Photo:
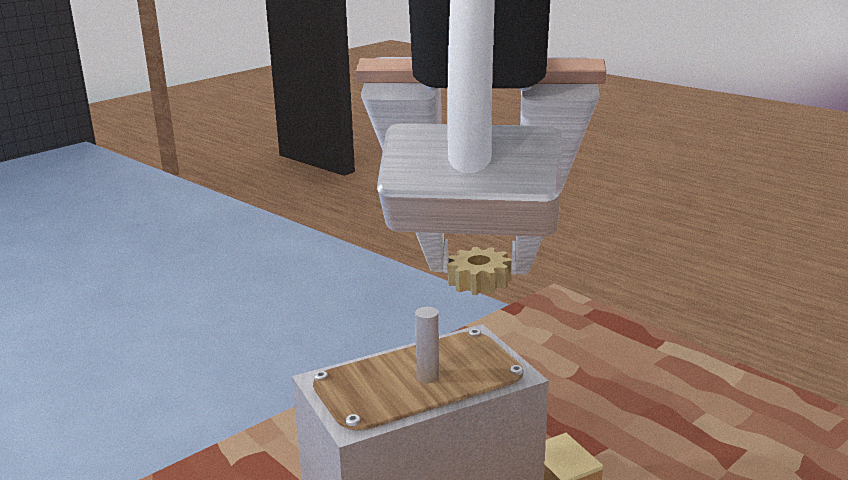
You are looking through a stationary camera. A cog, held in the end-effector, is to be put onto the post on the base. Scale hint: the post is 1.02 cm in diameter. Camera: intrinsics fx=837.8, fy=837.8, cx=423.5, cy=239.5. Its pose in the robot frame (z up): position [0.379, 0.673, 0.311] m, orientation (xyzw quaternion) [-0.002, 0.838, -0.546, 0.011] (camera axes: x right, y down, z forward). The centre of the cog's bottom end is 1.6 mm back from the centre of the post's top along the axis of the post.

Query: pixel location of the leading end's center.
x=479, y=280
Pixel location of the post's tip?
x=426, y=312
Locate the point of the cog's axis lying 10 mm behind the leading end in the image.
x=479, y=261
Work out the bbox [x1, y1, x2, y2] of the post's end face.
[415, 306, 438, 317]
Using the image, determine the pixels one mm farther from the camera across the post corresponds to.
1.1
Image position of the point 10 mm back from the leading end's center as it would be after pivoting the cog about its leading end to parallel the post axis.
x=479, y=260
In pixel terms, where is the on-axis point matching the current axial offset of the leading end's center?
x=426, y=309
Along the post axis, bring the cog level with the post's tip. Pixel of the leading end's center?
x=479, y=283
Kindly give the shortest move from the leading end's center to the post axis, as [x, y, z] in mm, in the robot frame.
[24.3, 27.3, 0.0]
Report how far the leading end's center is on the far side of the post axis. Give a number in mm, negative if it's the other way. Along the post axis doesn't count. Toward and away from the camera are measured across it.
27.7
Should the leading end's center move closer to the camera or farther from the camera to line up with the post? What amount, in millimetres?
27.7 mm closer
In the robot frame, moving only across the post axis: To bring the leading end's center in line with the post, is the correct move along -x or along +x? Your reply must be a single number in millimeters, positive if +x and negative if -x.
24.3
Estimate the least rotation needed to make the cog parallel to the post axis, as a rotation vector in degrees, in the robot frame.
[0, -2, 0]
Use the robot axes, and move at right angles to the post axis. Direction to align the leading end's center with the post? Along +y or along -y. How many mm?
27.3 mm +y
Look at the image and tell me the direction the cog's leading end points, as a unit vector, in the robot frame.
[-0.04, 0.00, -1.00]
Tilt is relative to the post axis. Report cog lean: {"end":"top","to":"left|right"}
{"end":"top","to":"left"}
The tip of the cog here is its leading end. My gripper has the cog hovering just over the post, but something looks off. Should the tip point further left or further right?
Further left.
